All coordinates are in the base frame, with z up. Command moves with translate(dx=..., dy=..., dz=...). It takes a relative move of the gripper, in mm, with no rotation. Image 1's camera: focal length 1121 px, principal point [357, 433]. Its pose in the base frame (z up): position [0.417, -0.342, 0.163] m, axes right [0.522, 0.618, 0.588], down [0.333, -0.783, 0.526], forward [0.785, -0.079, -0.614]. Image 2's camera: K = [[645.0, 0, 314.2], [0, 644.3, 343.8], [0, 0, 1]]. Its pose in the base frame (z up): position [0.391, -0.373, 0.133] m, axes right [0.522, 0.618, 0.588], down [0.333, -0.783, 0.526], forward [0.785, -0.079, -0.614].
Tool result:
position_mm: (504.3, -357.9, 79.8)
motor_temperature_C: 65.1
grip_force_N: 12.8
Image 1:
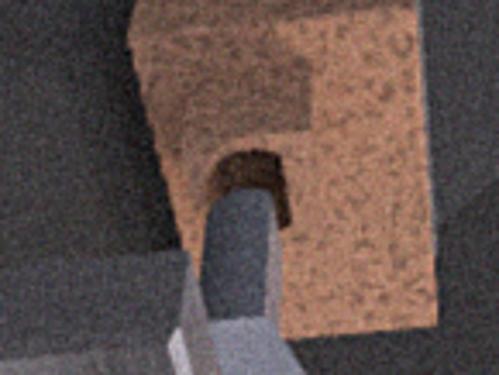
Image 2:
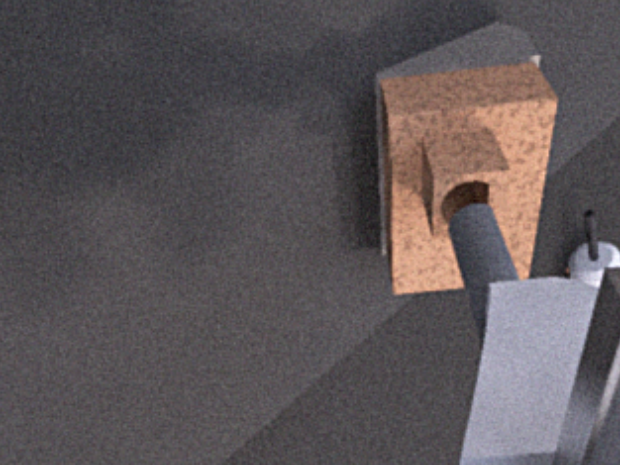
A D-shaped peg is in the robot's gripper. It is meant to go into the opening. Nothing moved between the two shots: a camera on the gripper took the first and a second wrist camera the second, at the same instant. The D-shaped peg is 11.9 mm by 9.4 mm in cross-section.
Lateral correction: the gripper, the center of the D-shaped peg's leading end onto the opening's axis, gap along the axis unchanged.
translate(dx=-0.2, dy=0.5, dz=0.2)
